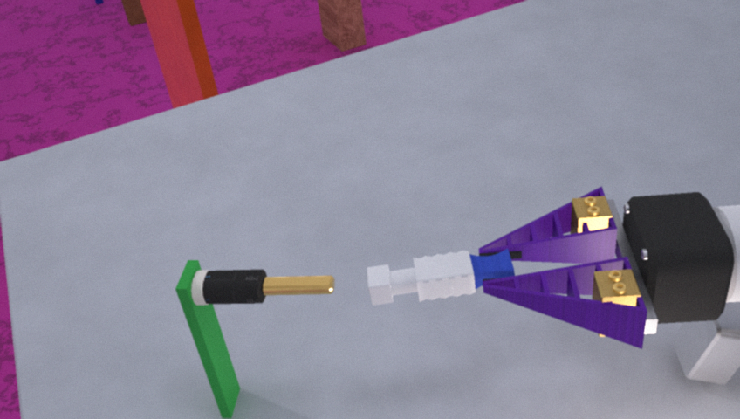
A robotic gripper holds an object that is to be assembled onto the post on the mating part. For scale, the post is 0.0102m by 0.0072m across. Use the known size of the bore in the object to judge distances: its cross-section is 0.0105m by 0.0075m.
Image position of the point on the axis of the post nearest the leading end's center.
(369, 283)

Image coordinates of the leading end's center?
(369, 286)

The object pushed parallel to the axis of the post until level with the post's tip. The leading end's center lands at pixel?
(332, 287)

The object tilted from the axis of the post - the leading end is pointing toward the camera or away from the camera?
Toward

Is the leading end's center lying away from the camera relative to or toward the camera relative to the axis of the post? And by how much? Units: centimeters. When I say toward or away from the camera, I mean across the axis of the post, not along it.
Hard to tell from this view: probably between 0.50 cm toward and 0.60 cm away. I'd look again from closer, or from another side.

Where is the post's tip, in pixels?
(333, 284)

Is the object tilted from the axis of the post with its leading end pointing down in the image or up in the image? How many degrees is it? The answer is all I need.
Down, 7°

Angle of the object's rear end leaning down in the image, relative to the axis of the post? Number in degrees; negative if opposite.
-7

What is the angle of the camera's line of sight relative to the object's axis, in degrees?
86°

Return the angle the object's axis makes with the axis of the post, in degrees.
8°
